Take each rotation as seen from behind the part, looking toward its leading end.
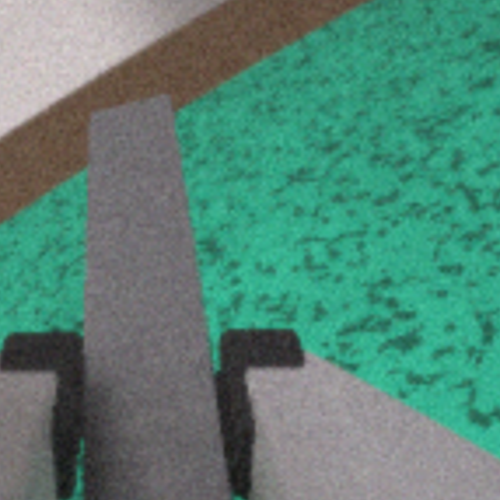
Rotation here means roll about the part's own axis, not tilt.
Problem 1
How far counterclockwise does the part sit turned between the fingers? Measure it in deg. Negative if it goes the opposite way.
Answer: +14.3
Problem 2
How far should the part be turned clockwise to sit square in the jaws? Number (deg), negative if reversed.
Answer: +14.3
